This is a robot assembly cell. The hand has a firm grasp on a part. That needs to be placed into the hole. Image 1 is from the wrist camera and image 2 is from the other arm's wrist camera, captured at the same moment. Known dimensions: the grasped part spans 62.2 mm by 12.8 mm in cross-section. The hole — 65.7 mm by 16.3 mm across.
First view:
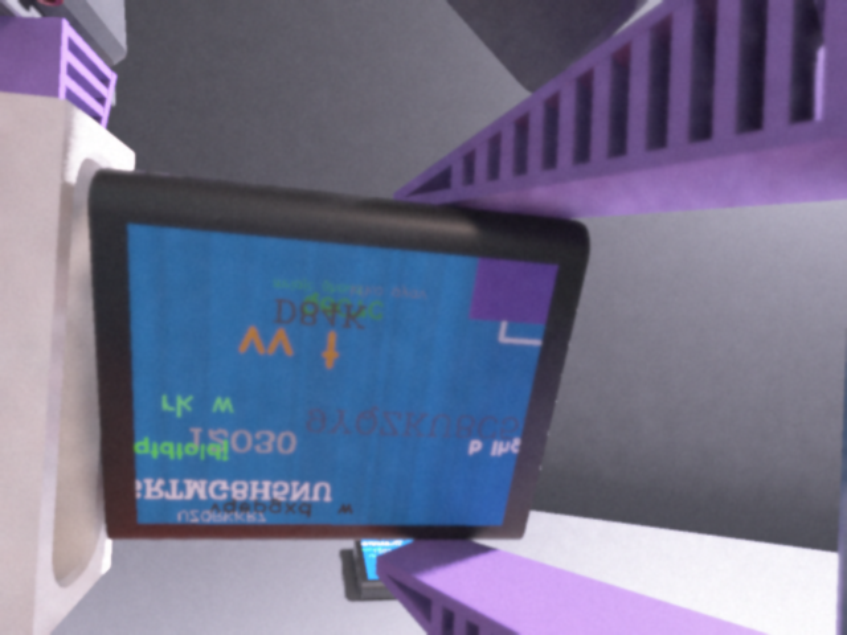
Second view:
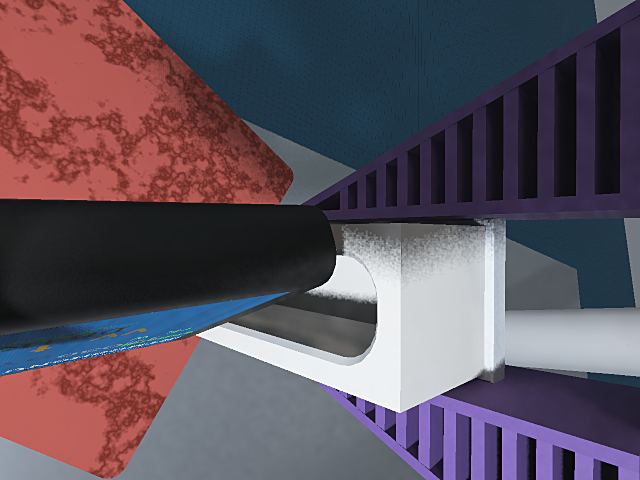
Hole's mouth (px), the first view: [90, 365]
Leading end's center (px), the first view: [112, 367]
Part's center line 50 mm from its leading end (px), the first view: [420, 383]
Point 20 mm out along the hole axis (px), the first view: [220, 370]
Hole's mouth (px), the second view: [248, 290]
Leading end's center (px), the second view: [232, 286]
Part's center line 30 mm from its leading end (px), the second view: [58, 308]
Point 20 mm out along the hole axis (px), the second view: [150, 300]
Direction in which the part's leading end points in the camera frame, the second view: [0.75, -0.03, 0.66]
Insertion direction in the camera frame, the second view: [0.74, 0.00, 0.68]
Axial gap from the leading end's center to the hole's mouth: 4 mm
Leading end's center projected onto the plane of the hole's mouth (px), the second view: [248, 285]
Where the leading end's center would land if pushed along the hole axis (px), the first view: [87, 366]
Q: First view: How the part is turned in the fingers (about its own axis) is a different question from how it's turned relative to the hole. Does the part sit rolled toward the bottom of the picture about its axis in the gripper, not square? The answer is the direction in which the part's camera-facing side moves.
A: Yes
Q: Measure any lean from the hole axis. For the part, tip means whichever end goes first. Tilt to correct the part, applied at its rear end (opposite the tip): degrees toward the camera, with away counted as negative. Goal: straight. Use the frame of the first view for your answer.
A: 2.1°
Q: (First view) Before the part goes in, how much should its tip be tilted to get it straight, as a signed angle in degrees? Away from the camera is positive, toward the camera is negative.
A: +2.1°
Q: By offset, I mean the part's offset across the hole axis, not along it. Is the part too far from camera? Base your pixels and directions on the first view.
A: No
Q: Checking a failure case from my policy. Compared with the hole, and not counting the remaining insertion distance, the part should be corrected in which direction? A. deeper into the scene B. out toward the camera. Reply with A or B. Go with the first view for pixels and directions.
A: A
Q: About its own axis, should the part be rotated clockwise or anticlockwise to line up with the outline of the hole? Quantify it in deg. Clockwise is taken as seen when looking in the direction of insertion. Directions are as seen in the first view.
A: Clockwise, 19.4 deg
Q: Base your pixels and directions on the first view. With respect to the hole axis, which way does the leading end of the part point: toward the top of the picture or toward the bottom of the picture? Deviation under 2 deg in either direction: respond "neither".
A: neither
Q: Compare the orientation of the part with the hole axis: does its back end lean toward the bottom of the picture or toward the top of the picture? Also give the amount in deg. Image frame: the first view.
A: Down, 0.9 deg
